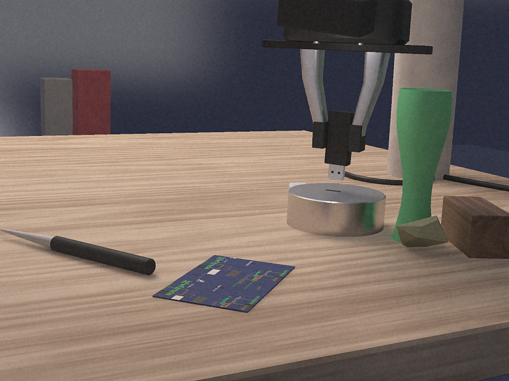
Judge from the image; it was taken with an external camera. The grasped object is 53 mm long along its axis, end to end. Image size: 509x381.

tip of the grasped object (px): (335, 179)
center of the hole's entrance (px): (333, 190)
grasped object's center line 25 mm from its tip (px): (338, 147)
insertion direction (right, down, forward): [-0.04, 0.98, 0.20]
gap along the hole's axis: 8.8 mm
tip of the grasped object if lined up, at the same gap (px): (333, 179)
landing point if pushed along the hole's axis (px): (335, 190)
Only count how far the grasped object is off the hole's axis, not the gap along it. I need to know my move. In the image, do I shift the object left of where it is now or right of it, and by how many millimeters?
Left of it, 1.7 mm
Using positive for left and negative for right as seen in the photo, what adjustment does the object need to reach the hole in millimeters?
+1.7 mm
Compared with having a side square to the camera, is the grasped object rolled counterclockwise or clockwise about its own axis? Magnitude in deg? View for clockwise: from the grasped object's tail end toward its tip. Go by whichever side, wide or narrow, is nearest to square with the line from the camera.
Unclear from this view: probably between 26.0° clockwise and 4.0° counterclockwise. I'd look again from closer, or from another side.
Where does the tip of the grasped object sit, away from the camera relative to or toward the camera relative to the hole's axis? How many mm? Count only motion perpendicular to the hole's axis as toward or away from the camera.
Unclear from this view: somewhere between 4.0 mm toward and 13.0 mm away. I'd look again from closer, or from another side.
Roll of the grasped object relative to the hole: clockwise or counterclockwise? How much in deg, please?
Can't tell exactly from this view: probably between 17.0° clockwise and 13.0° counterclockwise. I'd look again from closer, or from another side.
